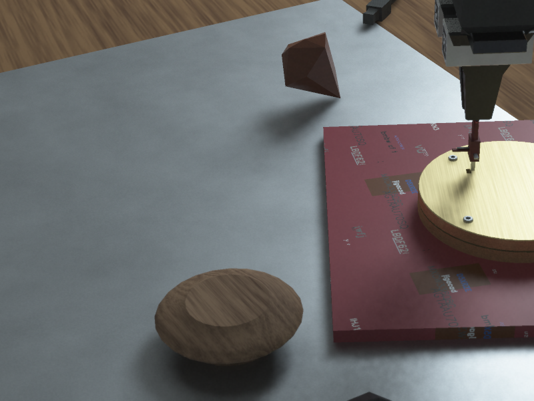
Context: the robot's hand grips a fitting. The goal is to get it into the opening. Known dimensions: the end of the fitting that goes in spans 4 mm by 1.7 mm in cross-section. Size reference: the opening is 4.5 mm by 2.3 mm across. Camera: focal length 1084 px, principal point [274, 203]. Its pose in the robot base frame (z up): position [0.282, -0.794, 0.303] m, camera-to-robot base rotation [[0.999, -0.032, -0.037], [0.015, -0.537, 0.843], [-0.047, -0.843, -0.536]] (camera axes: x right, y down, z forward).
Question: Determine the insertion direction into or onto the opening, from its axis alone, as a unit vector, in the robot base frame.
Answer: [0.00, 0.00, -1.00]

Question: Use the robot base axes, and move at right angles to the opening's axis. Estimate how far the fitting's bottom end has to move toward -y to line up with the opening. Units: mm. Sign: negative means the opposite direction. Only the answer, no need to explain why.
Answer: 1

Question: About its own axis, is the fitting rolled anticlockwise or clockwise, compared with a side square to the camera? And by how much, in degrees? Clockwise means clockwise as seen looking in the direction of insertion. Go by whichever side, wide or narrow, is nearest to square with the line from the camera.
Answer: Hard to tell from this view: probably between 18° clockwise and 40° anticlockwise. I'd look again from closer, or from another side.

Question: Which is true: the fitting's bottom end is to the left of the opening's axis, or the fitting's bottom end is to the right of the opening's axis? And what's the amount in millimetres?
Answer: 2 mm right

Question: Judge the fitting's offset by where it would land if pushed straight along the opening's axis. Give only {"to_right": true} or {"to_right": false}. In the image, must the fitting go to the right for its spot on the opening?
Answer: {"to_right": false}

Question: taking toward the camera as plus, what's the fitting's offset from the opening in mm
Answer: -2 mm

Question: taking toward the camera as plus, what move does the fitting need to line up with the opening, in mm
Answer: +2 mm

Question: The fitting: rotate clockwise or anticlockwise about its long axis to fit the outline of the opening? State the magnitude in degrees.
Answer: Hard to tell from this view: probably between 18° clockwise and 40° anticlockwise. I'd look again from closer, or from another side.

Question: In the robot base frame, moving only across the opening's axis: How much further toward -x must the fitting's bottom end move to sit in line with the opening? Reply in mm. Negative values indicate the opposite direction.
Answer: 2

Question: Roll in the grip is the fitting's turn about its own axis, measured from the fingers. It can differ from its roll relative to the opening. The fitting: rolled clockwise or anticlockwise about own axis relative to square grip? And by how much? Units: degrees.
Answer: Hard to tell from this view: somewhere between 12° clockwise and 47° anticlockwise. I'd look again from closer, or from another side.

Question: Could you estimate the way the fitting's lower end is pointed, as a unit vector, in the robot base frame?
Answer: [0.00, 0.00, -1.00]

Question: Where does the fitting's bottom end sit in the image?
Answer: [472, 168]

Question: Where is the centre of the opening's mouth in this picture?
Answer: [468, 171]

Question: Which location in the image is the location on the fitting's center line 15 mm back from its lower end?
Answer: [474, 143]

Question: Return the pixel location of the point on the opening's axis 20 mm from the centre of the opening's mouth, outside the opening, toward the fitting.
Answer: [470, 136]

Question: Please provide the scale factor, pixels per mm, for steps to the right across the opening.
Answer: 2.0

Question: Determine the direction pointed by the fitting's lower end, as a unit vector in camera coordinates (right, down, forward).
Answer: [0.05, 0.84, 0.54]

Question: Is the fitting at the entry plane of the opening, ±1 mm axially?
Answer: yes

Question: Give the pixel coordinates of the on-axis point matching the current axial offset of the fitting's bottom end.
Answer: [468, 170]

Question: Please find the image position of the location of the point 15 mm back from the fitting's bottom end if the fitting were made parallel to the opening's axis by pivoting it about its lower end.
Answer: [474, 143]

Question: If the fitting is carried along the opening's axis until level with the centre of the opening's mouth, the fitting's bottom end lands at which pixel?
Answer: [472, 169]

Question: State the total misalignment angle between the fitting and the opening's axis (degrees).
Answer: 0
